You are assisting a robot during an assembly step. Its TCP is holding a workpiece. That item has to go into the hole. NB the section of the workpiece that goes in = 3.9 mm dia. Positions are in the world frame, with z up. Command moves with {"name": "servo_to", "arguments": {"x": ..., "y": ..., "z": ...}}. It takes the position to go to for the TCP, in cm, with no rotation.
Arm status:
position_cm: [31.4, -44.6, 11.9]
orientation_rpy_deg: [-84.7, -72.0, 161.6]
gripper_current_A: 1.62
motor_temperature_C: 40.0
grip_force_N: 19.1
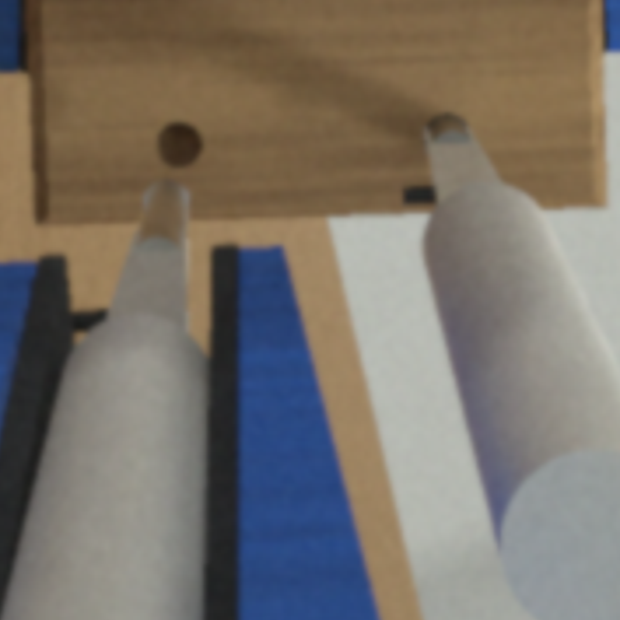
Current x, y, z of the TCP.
[31.4, -44.6, 11.9]

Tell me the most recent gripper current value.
1.62 A

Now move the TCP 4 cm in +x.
{"name": "servo_to", "arguments": {"x": 35.4, "y": -44.6, "z": 11.9}}
